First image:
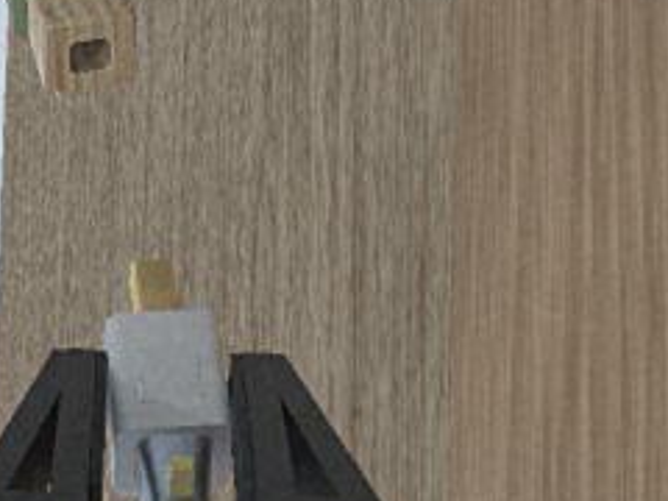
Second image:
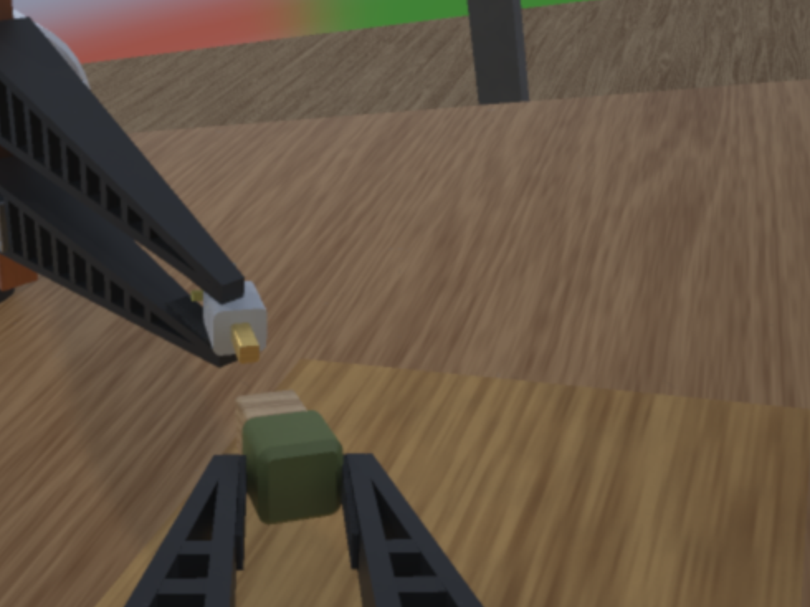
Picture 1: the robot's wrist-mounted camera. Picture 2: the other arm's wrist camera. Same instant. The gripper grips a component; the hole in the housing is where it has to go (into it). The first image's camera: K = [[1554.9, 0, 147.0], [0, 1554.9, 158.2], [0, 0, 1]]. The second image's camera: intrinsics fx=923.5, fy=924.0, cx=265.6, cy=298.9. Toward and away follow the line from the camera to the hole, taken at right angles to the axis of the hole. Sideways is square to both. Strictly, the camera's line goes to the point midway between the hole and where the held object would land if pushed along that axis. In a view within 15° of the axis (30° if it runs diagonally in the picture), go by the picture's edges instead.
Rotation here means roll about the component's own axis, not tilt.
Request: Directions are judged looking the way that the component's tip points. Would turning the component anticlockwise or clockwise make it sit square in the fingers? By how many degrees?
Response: Anticlockwise, 0.5°
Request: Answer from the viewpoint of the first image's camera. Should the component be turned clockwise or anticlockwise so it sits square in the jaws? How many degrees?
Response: Anticlockwise, 0.5°
